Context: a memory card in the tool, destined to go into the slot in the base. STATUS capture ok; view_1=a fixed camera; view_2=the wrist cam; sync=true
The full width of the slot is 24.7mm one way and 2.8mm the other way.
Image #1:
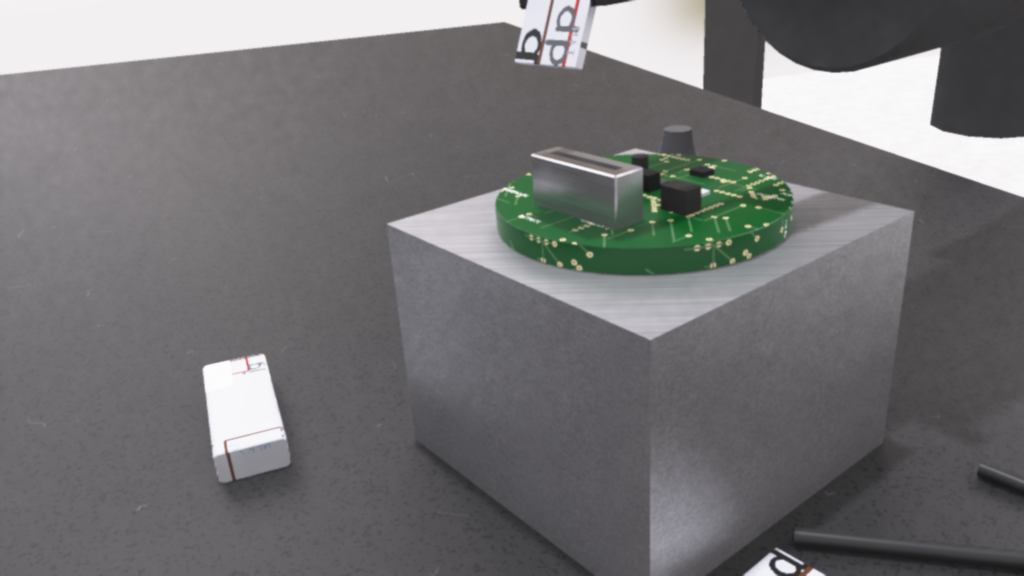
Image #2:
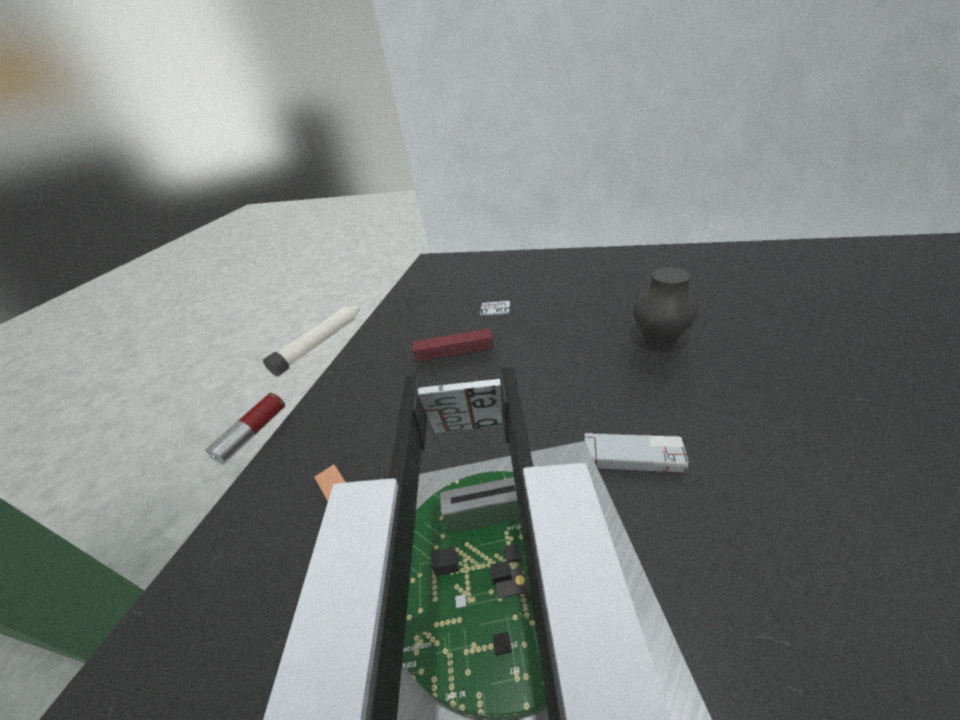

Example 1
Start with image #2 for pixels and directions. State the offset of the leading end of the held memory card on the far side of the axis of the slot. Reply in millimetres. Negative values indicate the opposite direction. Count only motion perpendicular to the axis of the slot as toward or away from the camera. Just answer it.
+11
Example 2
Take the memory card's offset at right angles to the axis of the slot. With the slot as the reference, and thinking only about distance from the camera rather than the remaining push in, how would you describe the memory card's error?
Further from the camera than the target
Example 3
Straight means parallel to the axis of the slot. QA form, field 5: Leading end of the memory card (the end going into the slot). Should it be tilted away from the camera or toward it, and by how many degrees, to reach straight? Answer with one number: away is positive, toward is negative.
-22°
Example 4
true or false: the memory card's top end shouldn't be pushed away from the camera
false
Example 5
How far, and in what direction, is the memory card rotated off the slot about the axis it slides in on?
5 degrees clockwise
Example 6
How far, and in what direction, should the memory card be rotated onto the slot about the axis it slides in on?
5 degrees counterclockwise
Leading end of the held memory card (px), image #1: (546, 65)
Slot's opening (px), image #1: (584, 160)
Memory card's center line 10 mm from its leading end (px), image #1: (556, 22)
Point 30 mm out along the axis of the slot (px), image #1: (581, 39)
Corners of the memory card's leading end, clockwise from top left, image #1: (514, 62), (574, 67), (582, 70), (521, 64)
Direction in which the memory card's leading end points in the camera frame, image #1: [-0.22, 0.96, 0.17]
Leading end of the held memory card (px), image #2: (468, 426)
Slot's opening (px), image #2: (482, 494)
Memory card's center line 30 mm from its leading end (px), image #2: (459, 389)
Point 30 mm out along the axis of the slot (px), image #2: (470, 442)
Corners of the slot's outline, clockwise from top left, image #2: (450, 497), (514, 484), (515, 491), (450, 504)
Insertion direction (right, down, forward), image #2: [0.14, 0.78, 0.61]
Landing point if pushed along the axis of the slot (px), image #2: (478, 469)
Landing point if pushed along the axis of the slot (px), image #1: (551, 170)
